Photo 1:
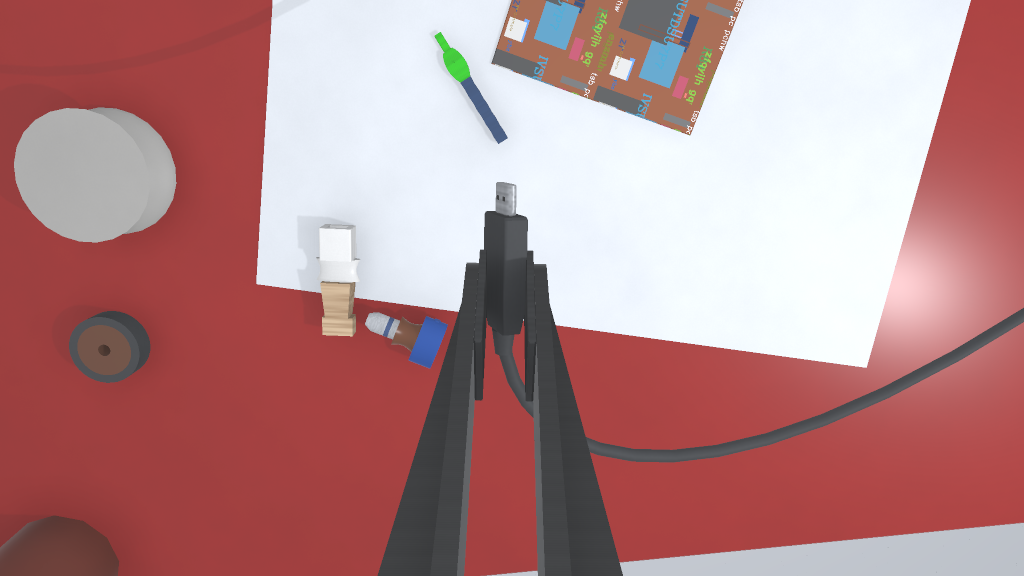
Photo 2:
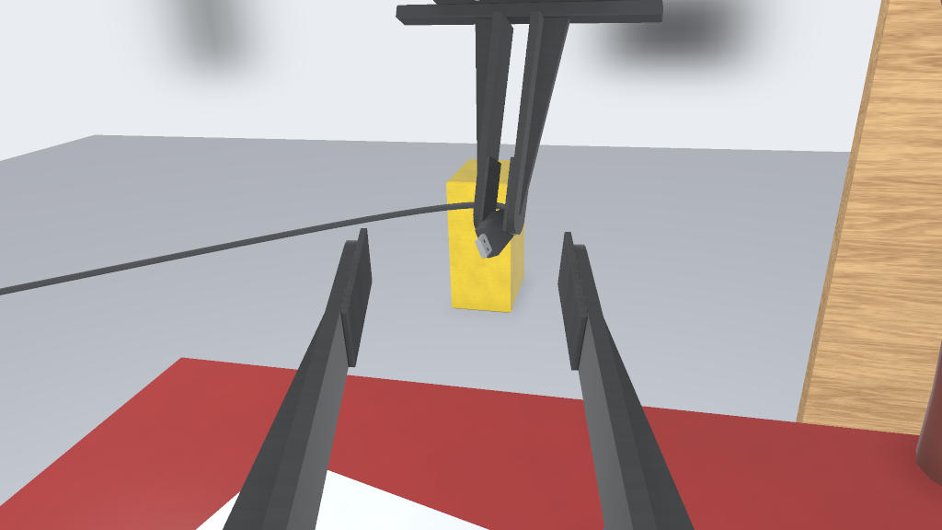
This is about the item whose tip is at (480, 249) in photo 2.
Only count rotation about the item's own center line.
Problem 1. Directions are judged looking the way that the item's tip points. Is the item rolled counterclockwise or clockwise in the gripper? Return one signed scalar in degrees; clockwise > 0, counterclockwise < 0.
23
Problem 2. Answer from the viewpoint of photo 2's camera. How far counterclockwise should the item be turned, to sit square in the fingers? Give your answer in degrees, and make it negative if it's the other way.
-23
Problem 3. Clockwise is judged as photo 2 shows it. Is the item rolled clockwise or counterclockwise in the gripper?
Counterclockwise
